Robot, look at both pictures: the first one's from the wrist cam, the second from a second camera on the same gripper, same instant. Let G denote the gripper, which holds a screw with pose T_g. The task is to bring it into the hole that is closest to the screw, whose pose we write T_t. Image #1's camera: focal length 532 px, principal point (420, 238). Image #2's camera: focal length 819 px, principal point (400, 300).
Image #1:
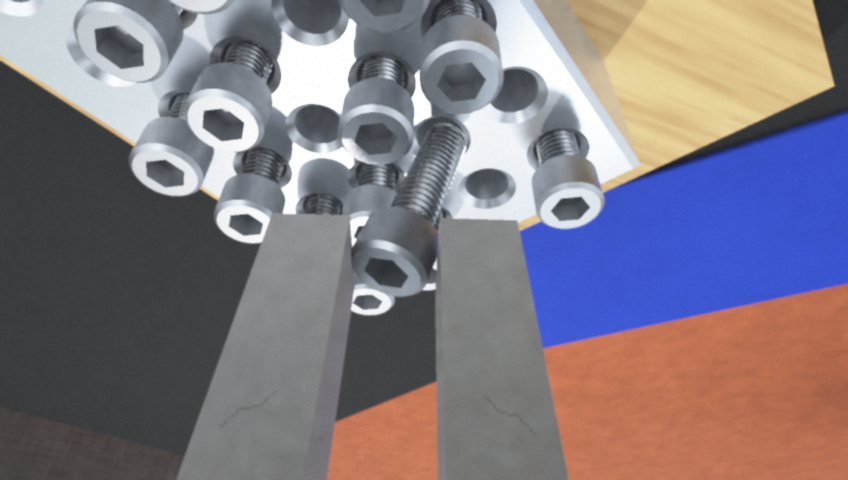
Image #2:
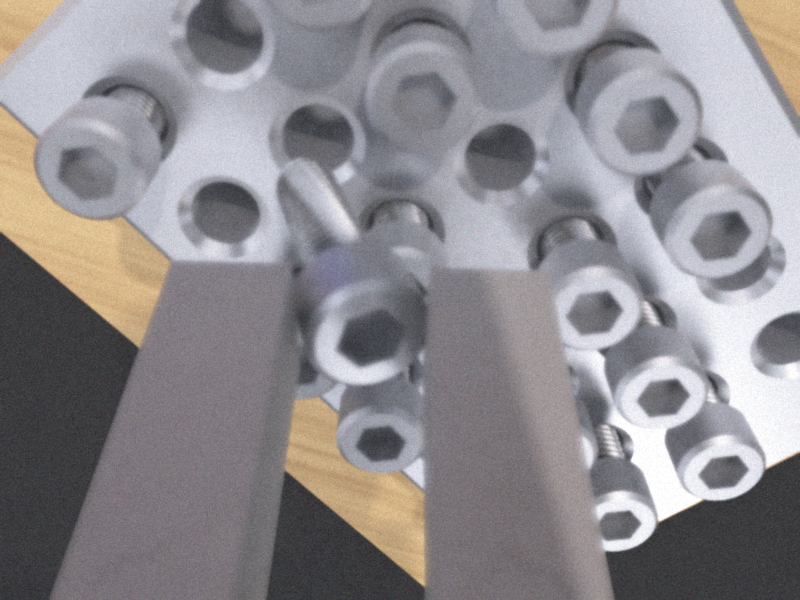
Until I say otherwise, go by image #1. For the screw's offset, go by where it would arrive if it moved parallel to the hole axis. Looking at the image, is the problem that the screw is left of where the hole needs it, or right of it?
It's right of it.

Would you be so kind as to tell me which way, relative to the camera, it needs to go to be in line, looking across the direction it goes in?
Away from the camera

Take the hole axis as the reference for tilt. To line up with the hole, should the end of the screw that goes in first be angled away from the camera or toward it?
toward

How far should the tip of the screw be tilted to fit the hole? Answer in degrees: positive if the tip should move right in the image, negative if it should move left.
-16°
